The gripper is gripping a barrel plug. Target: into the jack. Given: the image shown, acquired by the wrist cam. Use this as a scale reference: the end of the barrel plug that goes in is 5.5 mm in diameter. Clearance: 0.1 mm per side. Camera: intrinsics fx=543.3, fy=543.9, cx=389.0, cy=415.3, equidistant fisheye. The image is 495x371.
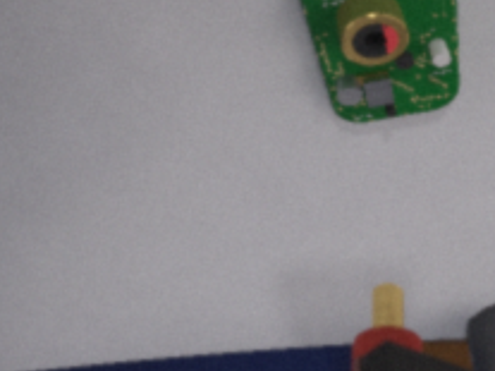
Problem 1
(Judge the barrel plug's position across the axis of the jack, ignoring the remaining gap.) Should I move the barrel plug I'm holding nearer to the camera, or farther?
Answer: I should move it nearer.
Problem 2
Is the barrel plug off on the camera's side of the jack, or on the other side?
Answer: the other side
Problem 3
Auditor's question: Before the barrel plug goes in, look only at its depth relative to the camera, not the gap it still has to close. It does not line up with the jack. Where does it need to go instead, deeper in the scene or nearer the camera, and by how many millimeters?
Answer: Nearer the camera, 1.8 mm
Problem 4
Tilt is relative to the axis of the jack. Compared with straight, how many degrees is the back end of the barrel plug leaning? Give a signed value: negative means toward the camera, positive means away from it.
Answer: -8°
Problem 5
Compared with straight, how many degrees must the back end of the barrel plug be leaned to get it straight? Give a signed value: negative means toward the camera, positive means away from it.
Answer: +8°
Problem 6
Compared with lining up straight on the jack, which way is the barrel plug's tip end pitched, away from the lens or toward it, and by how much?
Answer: Away from the lens, 8°
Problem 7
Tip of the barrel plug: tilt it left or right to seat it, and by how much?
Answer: Left by 8°
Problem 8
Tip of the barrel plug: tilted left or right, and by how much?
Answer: Right by 8°
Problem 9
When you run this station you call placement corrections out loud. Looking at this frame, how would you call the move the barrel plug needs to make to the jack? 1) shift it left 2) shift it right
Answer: 2
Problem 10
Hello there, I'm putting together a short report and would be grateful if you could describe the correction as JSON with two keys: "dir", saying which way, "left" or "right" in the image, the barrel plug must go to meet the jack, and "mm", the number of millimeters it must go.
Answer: {"dir": "right", "mm": 7.2}
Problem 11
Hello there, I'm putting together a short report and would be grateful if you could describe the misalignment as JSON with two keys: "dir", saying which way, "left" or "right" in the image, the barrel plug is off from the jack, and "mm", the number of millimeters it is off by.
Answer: {"dir": "left", "mm": 7.2}
